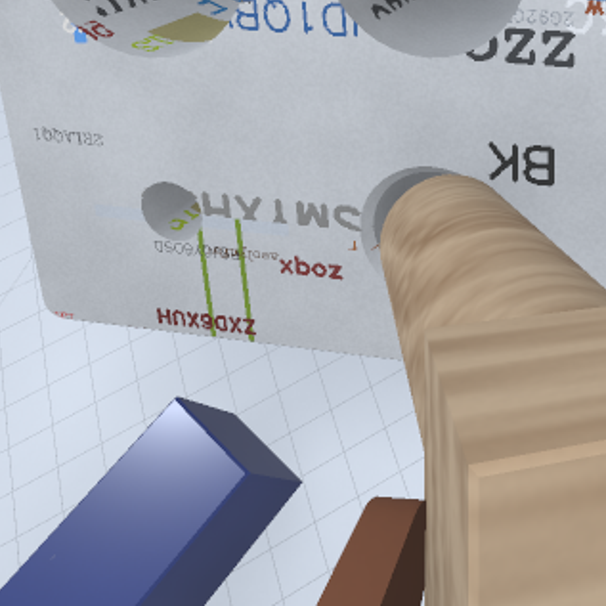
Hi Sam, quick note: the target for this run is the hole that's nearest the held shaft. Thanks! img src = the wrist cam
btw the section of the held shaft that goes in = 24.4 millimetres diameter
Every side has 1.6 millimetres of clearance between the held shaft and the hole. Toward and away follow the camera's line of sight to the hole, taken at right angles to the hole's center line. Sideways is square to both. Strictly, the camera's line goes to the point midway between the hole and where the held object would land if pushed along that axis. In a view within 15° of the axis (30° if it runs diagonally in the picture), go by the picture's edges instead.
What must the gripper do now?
Swing the held shaft's rear end 14° left and 29° farther from the camera, pivoting on its tip. Shift the held shaft 2.4 mm left and 8.9 mm farther from the camera. Then slide it straight in.
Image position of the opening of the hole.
[434, 238]
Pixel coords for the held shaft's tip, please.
[448, 241]
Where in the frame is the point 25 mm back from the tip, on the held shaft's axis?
[472, 280]
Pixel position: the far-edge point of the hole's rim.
[404, 286]
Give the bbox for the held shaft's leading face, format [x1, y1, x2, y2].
[380, 174, 513, 308]
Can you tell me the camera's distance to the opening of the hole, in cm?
16.3 cm
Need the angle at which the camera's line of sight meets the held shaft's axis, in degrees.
16
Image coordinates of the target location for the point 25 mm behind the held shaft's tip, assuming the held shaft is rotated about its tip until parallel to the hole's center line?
[394, 327]
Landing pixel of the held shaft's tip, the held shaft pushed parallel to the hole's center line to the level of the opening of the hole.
[466, 213]
